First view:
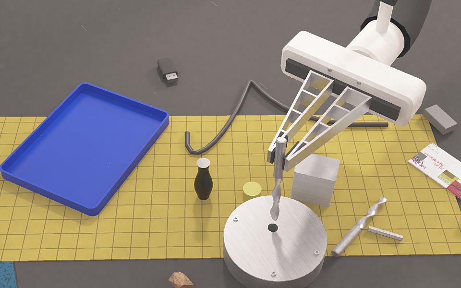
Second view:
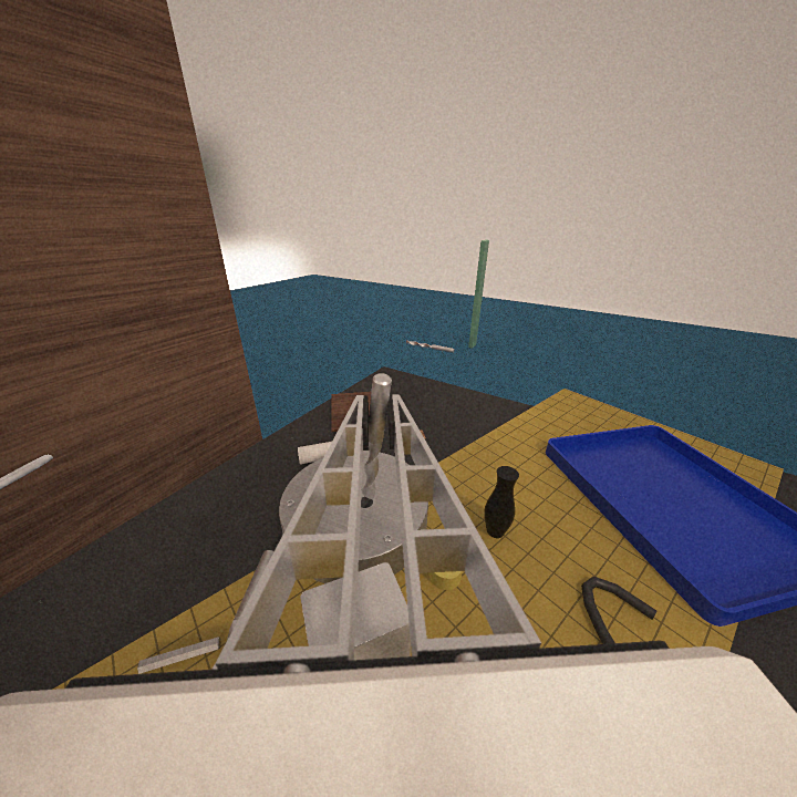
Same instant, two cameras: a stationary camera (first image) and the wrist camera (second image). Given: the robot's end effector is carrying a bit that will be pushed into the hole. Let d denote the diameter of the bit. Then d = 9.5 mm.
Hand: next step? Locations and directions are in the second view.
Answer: Tilt the bit's top 6 deg to the left and 10 deg further from the camera, pivoting on its leading end. Move the bit 1.8 mm to the left and 3.9 mm further from the camera. Then slide it straight in.
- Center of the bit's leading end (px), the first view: [274, 218]
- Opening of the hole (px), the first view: [272, 227]
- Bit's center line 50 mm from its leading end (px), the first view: [277, 178]
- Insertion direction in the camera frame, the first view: [-0.03, 0.69, 0.73]
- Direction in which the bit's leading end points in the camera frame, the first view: [-0.03, 0.82, 0.58]
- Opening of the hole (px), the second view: [365, 502]
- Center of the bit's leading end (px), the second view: [367, 494]
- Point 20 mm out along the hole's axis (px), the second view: [364, 480]
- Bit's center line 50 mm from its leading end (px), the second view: [374, 442]
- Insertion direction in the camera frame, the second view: [-0.01, 0.88, 0.48]
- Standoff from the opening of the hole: 10.5 mm
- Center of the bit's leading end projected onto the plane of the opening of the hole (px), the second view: [368, 506]
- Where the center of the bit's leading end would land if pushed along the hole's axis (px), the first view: [273, 224]
